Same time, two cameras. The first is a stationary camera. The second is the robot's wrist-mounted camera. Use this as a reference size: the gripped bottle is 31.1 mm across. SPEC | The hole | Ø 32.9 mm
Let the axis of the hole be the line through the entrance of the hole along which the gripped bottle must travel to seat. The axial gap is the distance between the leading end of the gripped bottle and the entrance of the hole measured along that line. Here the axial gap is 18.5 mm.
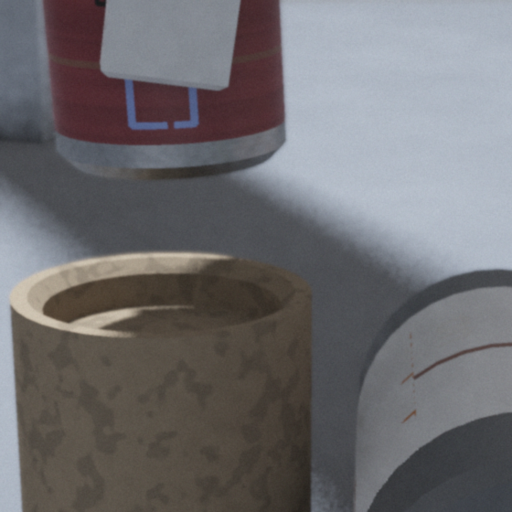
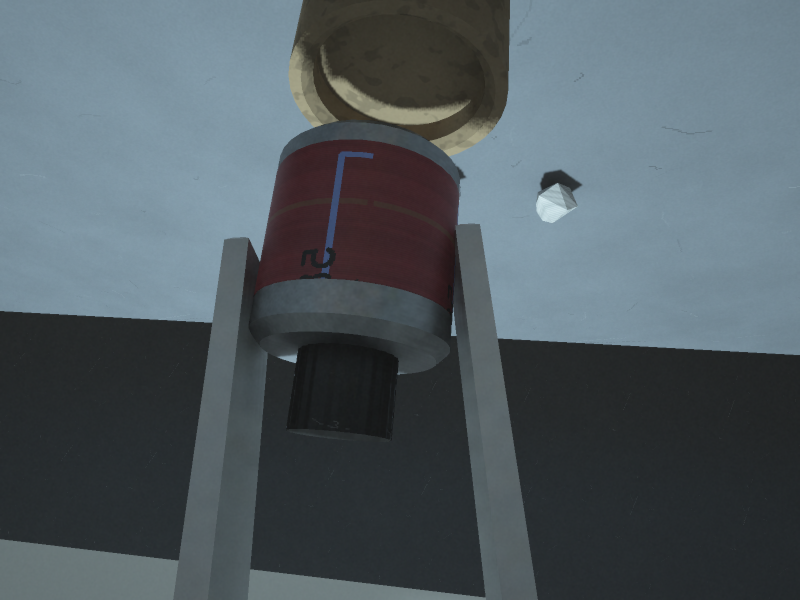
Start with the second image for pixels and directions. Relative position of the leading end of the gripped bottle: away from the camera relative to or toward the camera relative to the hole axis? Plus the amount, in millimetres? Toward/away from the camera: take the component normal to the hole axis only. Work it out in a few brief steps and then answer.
The second image: leading end at [371, 169], hole at [397, 96]
The first image: leading end at [174, 157], hole at [163, 291]
Let g be the gap along the axis, d the offset away from the second image's camera, and s the offset to the right in the second image
s ≈ -3.1 mm
In the second image it looks 12.5 mm out along the axis: 0.74 g + 0.67 d + 0.01 s = 12.5
In the first image it looks 2.0 mm across the axis (right is positive): -1.0 d - 0.08 s = 2.0
Solving: g = 18.5 mm, d = -1.8 mm
Final answer: Toward, 1.8 mm
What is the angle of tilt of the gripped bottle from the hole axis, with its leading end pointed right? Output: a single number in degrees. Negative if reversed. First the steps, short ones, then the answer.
Leading end at [371, 169]
30 mm back along its center line: [351, 335]
If it were straight, that would be at [349, 332]
The difference has a component of 1.7 px right
At about 6.46 px/mm, that's 1.7 / 6.46 = 0.3 mm
Its rear end leans asin(0.3 / 30) = 1° that way, so its leading end points left
Final answer: -1
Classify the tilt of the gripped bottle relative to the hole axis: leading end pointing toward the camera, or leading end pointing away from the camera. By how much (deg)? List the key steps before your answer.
If it were straight, the gripped bottle would be seen about 55° from end-on
It's seen about 58° from end-on
Its rear end leans 58 - 55 = 3° away from the camera, so its leading end points toward the camera
Final answer: Toward, 3 degrees
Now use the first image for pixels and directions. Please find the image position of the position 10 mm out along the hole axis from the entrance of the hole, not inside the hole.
[161, 222]
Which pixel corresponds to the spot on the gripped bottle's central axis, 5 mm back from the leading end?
[171, 121]
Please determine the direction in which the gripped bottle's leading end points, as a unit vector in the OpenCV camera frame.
[0.01, 0.94, 0.33]
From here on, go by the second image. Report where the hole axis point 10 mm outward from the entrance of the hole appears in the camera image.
[392, 138]
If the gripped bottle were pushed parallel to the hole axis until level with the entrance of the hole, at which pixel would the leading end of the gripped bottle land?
[382, 87]
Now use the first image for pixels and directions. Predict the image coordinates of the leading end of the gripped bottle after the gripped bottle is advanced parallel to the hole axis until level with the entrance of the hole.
[177, 285]
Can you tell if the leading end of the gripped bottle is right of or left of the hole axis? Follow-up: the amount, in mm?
Right, 2.0 mm
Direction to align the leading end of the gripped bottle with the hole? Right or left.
Left
